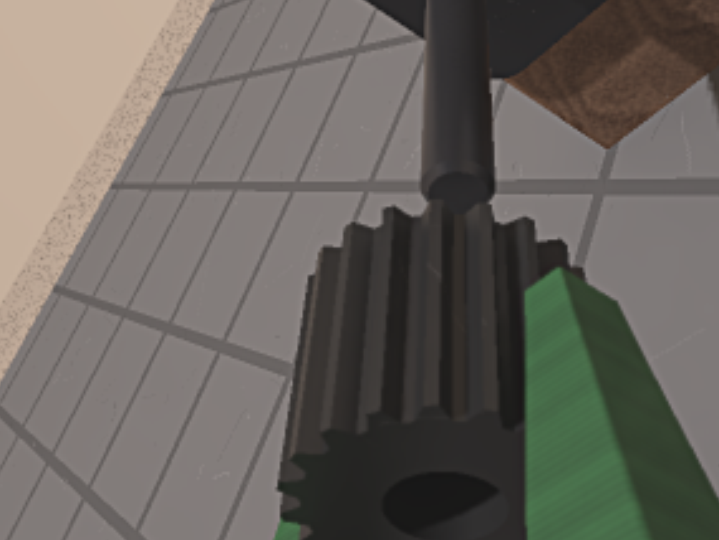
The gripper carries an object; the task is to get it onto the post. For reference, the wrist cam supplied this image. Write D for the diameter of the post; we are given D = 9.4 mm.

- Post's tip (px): [458, 193]
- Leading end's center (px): [447, 297]
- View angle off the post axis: 49°
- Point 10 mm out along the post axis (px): [458, 264]
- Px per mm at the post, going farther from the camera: 5.8
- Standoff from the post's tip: 15.0 mm
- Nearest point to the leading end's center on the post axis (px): [459, 304]
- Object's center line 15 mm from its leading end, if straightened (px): [447, 439]
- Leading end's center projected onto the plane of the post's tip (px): [447, 187]

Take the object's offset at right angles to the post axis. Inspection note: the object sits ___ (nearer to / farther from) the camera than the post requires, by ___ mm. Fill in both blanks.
Nearer to, 1.1 mm

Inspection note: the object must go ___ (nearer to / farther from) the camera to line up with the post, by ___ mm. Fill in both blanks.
Farther from, 1.1 mm

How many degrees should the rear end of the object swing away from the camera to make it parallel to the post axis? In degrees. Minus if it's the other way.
0
